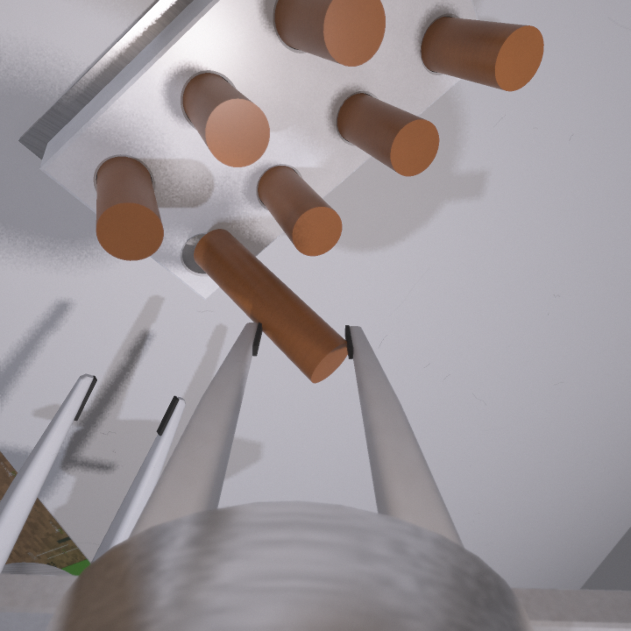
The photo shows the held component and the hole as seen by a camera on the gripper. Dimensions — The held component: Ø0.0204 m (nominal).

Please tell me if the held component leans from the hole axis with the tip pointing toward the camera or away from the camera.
toward
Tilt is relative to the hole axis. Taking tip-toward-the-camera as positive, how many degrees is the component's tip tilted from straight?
19 degrees
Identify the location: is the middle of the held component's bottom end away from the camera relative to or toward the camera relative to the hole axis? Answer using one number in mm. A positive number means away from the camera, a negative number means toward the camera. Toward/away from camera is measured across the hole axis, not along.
-5.5
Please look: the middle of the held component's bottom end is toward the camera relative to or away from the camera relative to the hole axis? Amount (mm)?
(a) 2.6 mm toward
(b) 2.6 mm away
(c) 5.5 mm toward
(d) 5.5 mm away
c
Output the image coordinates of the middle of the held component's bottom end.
(213, 248)
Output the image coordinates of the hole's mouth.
(205, 255)
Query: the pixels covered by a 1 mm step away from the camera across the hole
1.9
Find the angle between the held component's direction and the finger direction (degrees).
51°
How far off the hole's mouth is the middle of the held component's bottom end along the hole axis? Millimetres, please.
6.1 mm
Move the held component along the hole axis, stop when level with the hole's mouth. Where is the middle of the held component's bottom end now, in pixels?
(210, 242)
